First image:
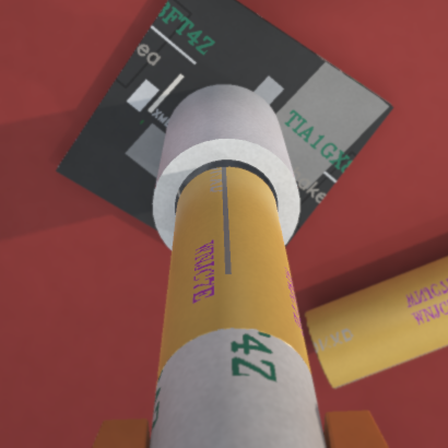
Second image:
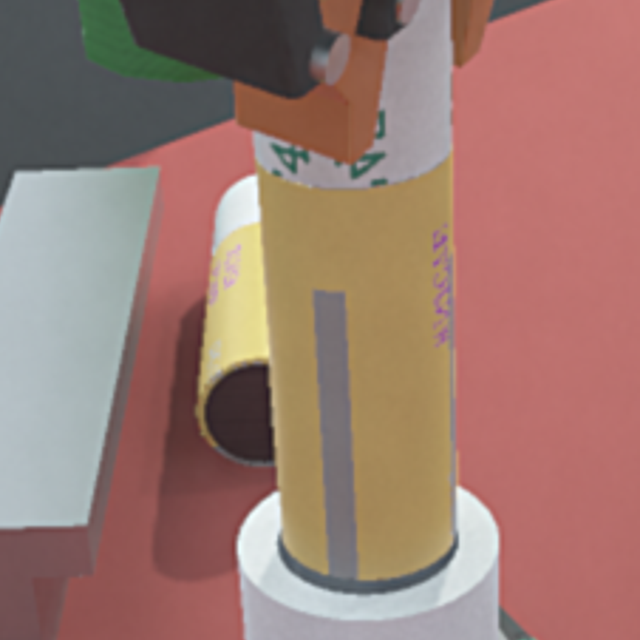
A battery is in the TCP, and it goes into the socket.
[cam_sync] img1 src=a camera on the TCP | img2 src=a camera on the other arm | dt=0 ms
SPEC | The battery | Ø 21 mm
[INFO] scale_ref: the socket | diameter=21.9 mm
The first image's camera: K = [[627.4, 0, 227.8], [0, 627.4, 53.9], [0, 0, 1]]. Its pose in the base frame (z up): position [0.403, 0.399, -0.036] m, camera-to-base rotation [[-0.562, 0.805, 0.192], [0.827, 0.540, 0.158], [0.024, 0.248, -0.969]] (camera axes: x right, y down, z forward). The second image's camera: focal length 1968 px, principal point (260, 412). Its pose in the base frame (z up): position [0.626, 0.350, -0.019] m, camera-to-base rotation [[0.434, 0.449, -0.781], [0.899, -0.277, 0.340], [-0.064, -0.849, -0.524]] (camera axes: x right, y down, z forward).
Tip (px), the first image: (226, 212)
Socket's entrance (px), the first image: (226, 207)
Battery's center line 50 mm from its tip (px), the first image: (235, 398)
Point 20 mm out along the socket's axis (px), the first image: (228, 261)
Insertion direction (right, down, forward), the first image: [-0.02, -0.25, 0.97]
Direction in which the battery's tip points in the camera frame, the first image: [-0.02, -0.25, 0.97]
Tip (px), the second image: (369, 529)
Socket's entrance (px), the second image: (367, 539)
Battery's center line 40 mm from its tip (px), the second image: (356, 227)
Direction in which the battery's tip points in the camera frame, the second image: [0.06, 0.85, 0.52]
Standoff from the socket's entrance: 1.5 mm
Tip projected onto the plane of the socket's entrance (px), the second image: (369, 540)
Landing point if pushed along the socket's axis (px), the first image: (226, 208)
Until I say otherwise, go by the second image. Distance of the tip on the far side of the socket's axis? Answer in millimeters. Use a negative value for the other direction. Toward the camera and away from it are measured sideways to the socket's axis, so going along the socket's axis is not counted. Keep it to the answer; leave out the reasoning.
-0.1
